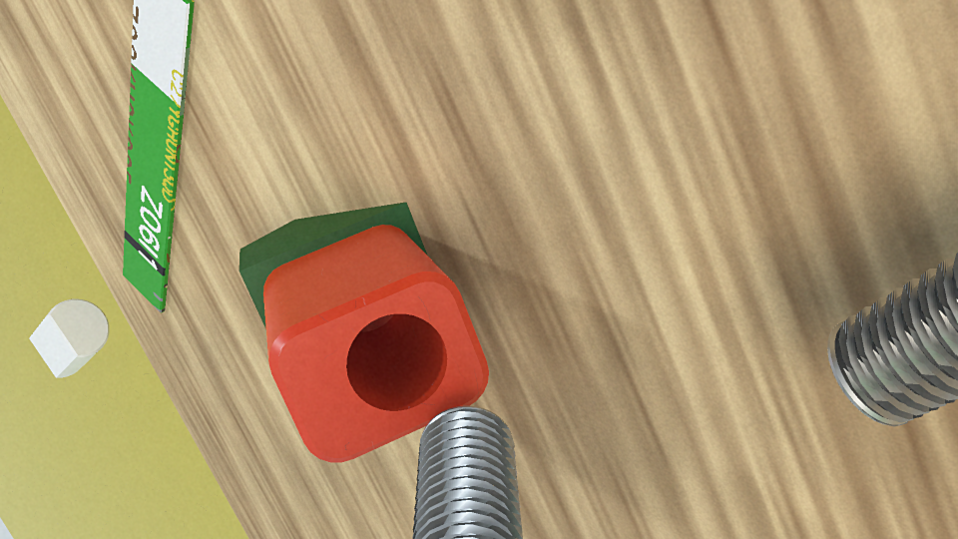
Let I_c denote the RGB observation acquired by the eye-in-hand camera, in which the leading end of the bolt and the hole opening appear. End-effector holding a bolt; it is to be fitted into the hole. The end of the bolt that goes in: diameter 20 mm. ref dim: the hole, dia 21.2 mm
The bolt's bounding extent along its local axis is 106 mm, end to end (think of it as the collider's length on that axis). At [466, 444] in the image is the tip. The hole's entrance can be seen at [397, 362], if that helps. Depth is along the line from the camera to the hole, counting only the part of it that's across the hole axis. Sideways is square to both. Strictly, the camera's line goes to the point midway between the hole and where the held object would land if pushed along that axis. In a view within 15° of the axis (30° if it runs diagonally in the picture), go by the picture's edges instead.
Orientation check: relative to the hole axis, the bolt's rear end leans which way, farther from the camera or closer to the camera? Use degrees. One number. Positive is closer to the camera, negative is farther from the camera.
-4
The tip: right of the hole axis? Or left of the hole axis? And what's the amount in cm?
right, 0.42 cm
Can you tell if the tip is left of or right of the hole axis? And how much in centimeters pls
right, 0.42 cm
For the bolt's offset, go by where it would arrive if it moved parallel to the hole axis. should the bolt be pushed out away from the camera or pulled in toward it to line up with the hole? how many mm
pulled in toward the camera, 19.8 mm
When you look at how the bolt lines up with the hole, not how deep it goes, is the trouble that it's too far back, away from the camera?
Yes
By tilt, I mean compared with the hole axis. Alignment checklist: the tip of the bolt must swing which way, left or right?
left
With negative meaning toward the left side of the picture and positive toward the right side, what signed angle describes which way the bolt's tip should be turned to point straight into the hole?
-16°
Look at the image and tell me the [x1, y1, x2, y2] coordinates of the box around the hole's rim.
[346, 313, 447, 411]
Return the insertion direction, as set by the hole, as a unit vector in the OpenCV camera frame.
[-0.24, -0.21, 0.95]
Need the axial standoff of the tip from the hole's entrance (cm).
0.89 cm
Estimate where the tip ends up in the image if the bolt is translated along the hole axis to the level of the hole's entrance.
[457, 428]
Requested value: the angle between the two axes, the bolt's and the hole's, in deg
17 degrees
